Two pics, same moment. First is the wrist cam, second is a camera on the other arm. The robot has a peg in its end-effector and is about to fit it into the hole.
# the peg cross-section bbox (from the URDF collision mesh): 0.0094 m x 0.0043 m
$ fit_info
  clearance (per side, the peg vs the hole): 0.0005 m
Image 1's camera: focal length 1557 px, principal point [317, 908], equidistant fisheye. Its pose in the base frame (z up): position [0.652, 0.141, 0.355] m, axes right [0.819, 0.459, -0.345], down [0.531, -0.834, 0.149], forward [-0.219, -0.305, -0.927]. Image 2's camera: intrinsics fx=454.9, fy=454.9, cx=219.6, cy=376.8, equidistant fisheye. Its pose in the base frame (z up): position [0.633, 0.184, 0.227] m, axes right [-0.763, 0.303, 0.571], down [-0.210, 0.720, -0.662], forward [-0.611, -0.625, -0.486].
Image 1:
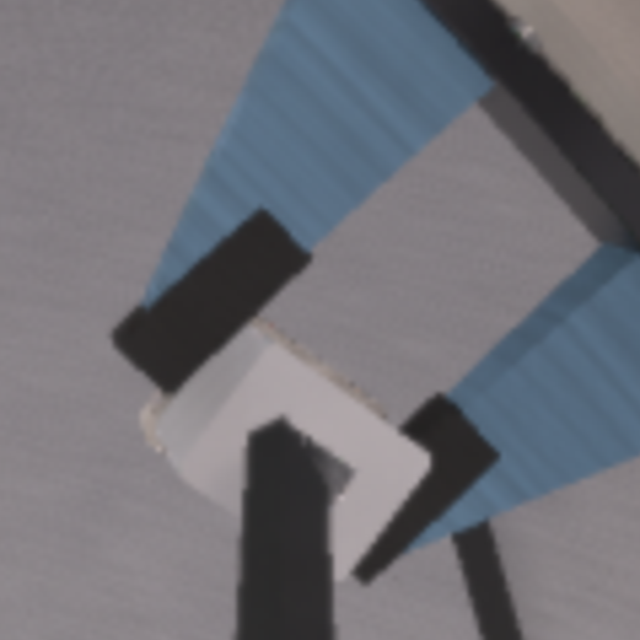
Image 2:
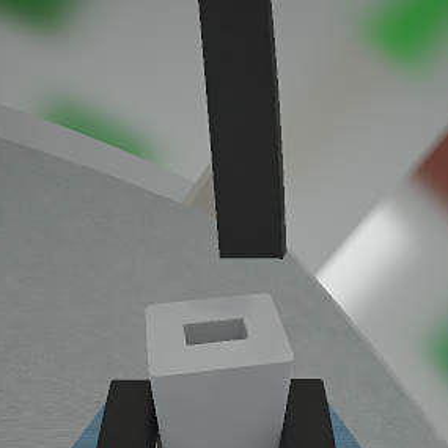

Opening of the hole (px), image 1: [306, 465]
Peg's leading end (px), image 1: [288, 460]
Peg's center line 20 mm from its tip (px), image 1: [287, 562]
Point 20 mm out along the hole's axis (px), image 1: [345, 506]
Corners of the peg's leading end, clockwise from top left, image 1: [246, 433], [285, 414], [329, 487], [291, 505]
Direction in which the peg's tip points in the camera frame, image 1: [-0.01, -0.69, 0.72]
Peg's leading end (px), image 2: [253, 255]
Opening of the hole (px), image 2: [215, 330]
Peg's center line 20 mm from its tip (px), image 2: [245, 121]
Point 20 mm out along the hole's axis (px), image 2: [213, 224]
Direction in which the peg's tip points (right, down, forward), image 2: [0.07, 0.87, 0.48]
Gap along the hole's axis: 14 mm
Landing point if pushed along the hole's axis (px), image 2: [250, 327]
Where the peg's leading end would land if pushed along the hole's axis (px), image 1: [264, 434]
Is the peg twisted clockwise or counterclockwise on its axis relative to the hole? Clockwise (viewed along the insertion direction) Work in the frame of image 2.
Clockwise
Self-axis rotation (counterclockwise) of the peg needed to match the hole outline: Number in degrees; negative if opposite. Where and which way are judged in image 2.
+23
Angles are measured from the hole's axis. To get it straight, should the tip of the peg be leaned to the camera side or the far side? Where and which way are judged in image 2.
Lean it 18° to the far side.
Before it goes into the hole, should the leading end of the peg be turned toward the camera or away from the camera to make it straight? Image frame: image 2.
away
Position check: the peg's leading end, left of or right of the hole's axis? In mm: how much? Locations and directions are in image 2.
6 mm right
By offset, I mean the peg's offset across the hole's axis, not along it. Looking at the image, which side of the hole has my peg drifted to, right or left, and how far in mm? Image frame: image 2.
Right, 6 mm
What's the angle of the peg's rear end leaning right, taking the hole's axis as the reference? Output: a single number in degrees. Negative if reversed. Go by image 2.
-5
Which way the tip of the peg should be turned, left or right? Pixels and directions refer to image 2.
It should be turned to the left.
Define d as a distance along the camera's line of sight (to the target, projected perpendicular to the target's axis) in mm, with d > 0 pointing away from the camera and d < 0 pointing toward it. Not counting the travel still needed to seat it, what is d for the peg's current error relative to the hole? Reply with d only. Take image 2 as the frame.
1
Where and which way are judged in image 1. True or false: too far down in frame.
False
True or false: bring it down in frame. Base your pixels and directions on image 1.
True
